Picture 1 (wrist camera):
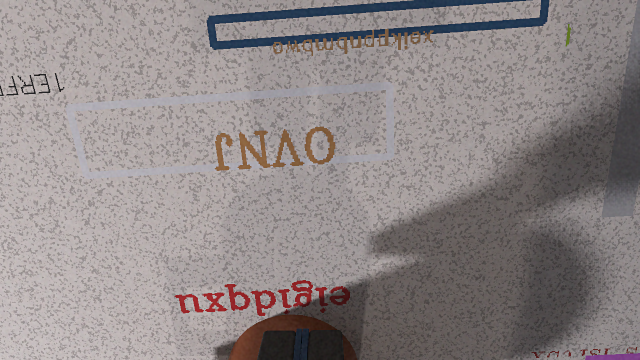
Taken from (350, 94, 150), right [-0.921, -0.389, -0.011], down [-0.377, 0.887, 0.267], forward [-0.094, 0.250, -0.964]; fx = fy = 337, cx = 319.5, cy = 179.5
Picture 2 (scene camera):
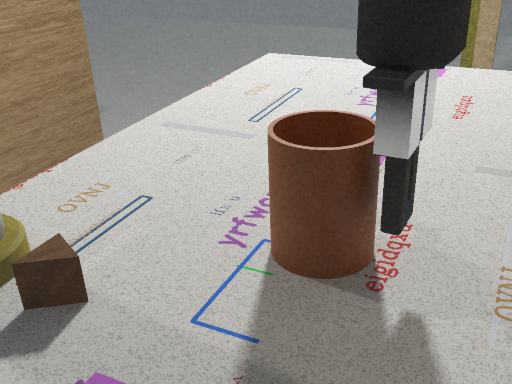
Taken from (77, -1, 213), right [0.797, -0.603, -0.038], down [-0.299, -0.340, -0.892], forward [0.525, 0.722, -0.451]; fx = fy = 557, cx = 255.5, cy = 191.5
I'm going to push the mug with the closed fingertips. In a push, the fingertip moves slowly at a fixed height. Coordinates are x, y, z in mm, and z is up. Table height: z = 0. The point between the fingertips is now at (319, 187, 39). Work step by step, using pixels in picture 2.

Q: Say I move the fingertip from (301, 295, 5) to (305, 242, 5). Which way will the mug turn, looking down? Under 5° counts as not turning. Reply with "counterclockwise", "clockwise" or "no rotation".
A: Center of mass: (326, 195)
Path: (266, 215) to (317, 241)
Looking along the push, its line passes 7 mm right of the center of mass.
Pushing on the right turns it counterclockwise.
Answer: counterclockwise
